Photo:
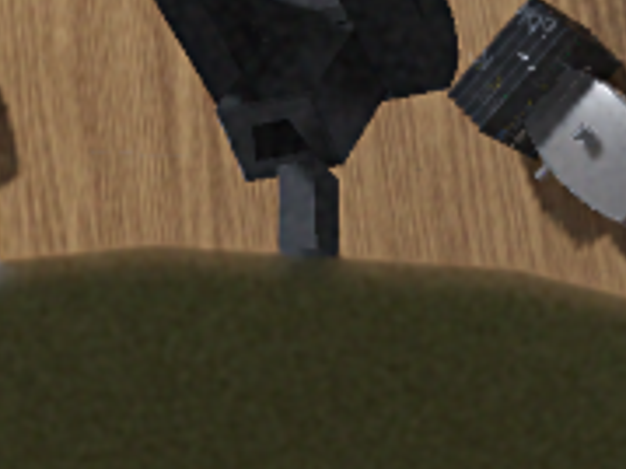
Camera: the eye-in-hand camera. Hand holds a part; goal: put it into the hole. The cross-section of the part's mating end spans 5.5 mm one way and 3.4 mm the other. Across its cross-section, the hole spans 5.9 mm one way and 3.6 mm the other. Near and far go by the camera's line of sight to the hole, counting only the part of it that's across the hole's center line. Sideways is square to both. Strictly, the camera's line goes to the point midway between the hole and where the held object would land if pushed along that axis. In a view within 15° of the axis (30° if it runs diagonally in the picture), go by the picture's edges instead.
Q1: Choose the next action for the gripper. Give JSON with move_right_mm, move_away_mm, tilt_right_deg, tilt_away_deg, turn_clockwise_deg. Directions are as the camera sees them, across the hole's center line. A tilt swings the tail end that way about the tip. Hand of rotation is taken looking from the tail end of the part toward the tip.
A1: {"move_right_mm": -3.7, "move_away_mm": 0.2, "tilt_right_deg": -21, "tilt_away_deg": 2, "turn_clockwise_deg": -3}
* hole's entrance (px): (277, 139)
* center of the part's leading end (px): (303, 173)
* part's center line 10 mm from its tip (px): (303, 248)
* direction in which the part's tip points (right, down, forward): [-0.01, -0.62, 0.78]
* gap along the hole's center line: 2 mm
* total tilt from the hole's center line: 21 deg
